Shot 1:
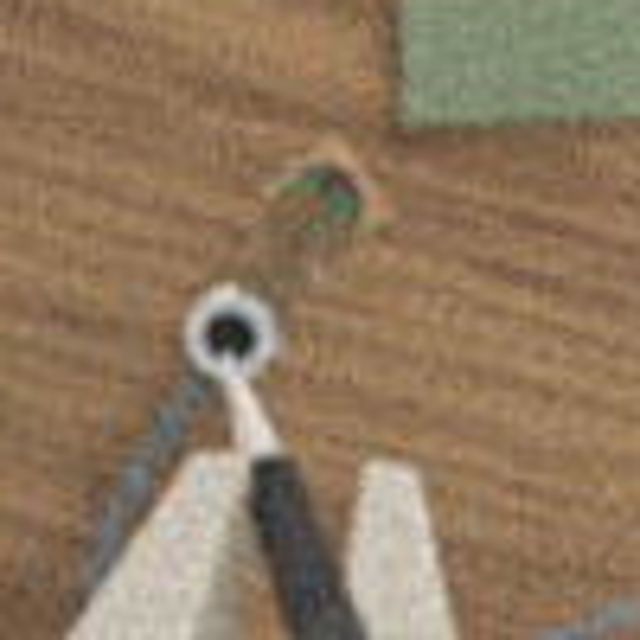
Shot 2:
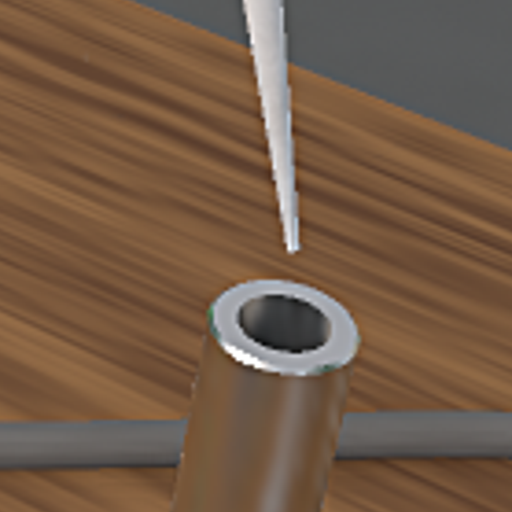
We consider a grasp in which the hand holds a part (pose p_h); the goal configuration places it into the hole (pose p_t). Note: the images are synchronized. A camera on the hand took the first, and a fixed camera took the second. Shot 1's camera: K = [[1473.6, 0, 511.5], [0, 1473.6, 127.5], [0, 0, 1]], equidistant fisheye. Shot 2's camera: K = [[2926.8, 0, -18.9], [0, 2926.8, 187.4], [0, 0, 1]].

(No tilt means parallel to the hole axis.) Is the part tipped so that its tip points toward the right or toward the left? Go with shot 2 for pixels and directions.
Its tip points toward the right.
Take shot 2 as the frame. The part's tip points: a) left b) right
b
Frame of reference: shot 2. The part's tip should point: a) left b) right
a
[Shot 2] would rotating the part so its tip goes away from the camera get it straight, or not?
yes
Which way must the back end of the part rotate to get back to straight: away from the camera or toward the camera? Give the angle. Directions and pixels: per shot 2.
Toward the camera, 3°
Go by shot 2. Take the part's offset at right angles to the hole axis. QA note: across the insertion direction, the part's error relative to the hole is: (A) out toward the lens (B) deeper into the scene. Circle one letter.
B
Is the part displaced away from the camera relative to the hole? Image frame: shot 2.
Yes
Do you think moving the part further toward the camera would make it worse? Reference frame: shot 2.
No
